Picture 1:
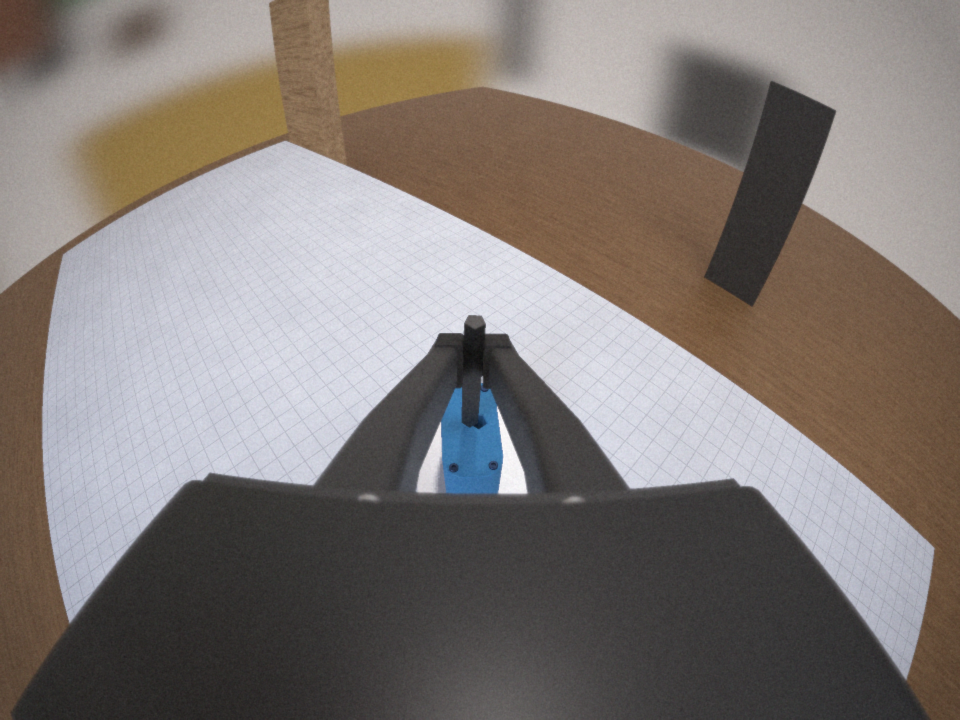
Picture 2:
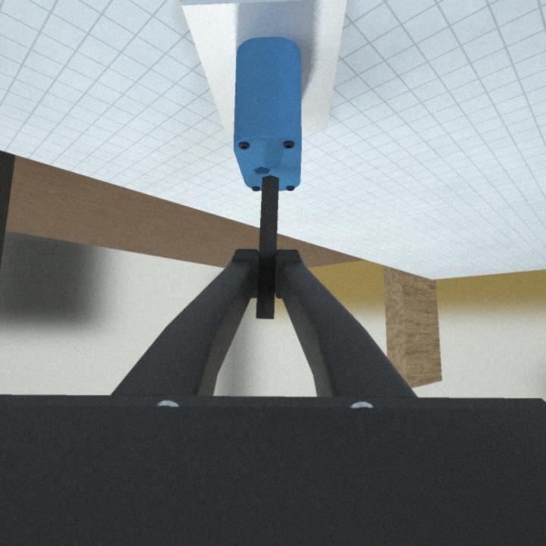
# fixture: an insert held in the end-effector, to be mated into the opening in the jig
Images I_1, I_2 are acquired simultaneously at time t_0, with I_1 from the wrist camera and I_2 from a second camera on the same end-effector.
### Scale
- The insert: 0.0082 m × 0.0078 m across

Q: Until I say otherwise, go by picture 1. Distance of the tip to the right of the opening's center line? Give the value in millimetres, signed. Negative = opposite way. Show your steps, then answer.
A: Tip at [469, 420], opening at [478, 421]
Gap along the axis ≈ 5.2 mm
Pushed straight in, it lands at [469, 426]
Its miss has a component of 8.3 px to the left
Scale that way ≈ 1.97 px/mm
Offset = 8.3 / 1.97 = 4.2 mm
Answer: -4.2
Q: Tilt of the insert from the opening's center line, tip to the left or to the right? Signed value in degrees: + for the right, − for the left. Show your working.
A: Tip at [469, 420]
50 mm back along its center line: [473, 352]
If it were straight, that would be at [469, 352]
The difference has a component of 3.4 px to the right
At about 2.49 px/mm, that's 3.4 / 2.49 = 1.4 mm
Its back end leans asin(1.4 / 50) = 2° that way, so its tip points to the left
Answer: -2
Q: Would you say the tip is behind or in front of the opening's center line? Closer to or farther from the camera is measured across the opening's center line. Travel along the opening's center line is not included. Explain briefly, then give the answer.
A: Picture 1: tip at [469, 420], opening at [478, 421]
Picture 2: tip at [270, 178], opening at [262, 171]
Let g be the gap along the axis, d the offset away from picture 1's camera, and s the offset to the right in picture 1
s ≈ -4.2 mm
In picture 1 it looks 0.0 mm out along the axis: 0.55 g + 0.83 d + 0.02 s = 0.0
In picture 2 it looks 3.3 mm out along the axis: 0.91 g + 0.42 d = 3.3
Solving: g = 5.2 mm, d = -3.3 mm
Answer: In front
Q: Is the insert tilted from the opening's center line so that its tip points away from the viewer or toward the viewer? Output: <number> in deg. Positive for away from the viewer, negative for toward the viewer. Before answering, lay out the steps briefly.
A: Tip at [469, 420]
50 mm back along its center line: [473, 352]
If it were straight, that would be at [469, 352]
The difference has a component of 0.1 px toward the viewer
At about 1.82 px/mm, that's 0.1 / 1.82 = 0.1 mm
Its back end leans asin(0.1 / 50) = 0° that way
Answer: 0
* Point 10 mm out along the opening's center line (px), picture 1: [478, 410]
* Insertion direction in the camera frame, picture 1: [-0.02, 0.67, 0.74]
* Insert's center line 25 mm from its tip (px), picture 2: [268, 228]
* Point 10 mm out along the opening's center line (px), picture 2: [261, 190]
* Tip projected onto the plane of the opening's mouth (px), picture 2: [270, 168]
